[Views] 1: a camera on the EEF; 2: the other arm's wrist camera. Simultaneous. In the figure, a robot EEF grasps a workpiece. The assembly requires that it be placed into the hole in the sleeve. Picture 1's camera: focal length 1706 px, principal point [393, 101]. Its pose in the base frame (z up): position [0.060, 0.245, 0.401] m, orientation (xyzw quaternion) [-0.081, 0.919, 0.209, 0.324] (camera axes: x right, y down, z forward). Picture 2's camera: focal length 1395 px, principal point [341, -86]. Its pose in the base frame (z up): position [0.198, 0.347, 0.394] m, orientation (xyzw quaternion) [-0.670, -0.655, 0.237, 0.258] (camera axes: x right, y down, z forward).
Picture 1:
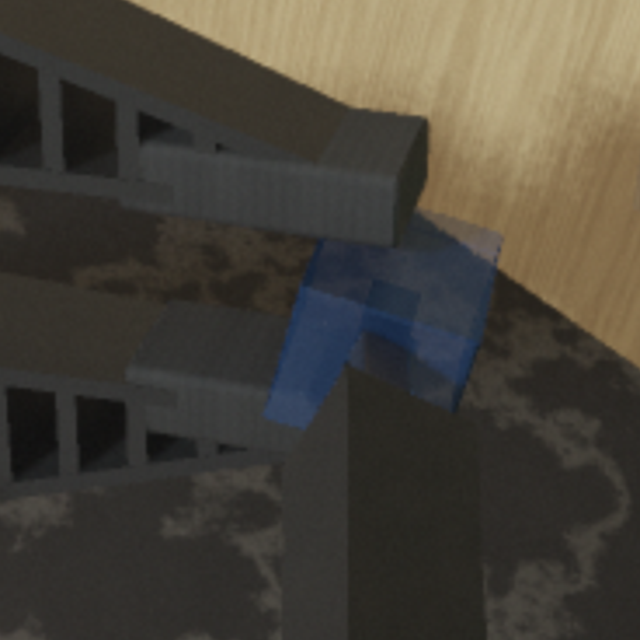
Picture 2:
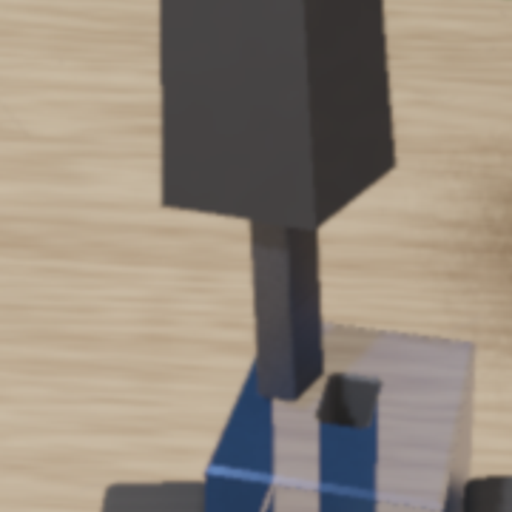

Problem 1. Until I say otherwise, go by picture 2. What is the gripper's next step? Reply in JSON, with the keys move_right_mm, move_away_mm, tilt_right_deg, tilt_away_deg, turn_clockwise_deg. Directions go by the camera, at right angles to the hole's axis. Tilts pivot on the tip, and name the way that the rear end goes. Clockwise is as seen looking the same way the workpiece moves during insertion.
{"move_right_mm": 4.6, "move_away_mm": -1.0, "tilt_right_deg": 2, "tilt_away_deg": -10, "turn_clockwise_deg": -14}
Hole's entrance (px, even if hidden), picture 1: [368, 383]
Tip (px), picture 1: [378, 351]
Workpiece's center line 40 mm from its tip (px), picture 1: [382, 613]
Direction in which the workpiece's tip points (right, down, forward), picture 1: [-0.02, -0.41, 0.91]
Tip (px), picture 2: [291, 384]
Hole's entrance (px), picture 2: [349, 399]
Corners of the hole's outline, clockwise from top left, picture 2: [332, 373], [380, 380], [366, 427], [316, 419]
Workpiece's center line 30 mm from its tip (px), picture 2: [274, 17]
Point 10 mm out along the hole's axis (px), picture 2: [349, 291]
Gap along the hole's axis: 0.7 mm
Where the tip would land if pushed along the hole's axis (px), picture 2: [291, 391]
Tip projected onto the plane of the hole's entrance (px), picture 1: [379, 348]
